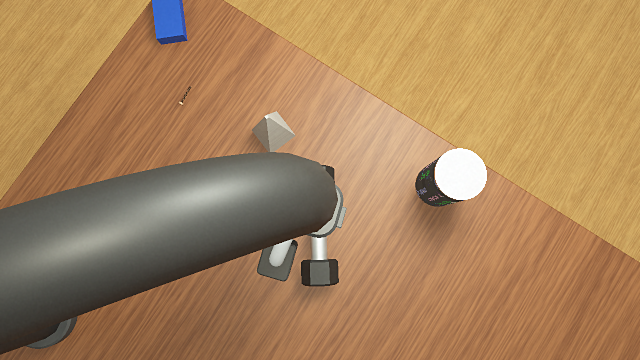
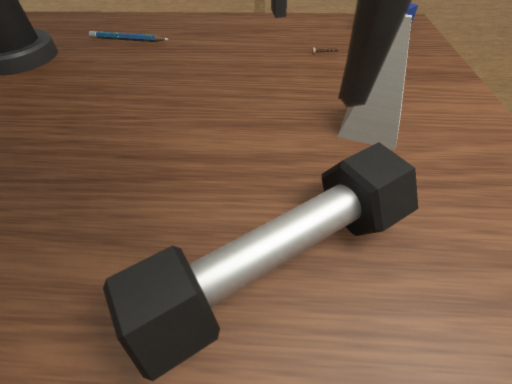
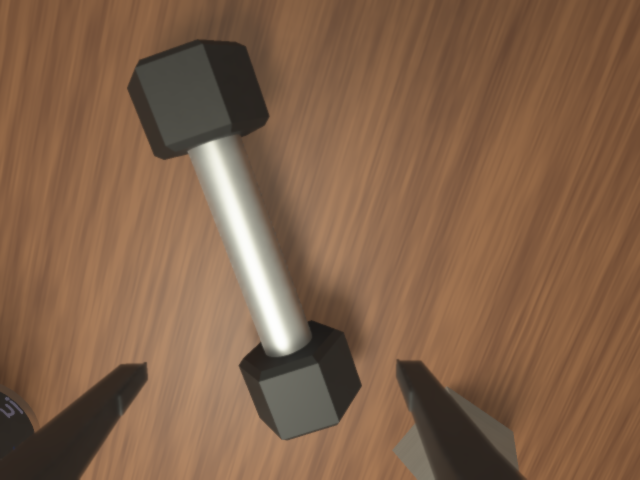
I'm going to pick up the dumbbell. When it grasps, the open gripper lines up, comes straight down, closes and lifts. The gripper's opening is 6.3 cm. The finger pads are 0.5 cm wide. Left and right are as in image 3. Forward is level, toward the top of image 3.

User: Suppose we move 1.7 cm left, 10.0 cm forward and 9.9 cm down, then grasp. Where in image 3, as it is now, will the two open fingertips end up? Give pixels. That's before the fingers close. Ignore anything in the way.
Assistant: (172, 39) and (320, 39)

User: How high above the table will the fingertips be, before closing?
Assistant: 2.1 cm

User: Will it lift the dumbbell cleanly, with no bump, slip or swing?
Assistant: No.

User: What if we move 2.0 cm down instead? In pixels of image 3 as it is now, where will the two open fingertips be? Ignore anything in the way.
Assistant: (171, 337) and (383, 335)

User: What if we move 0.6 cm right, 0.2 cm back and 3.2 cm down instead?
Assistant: (201, 328) and (395, 326)

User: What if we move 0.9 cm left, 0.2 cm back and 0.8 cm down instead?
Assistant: (124, 364) and (357, 362)

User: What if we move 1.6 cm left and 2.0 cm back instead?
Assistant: (93, 440) and (334, 437)
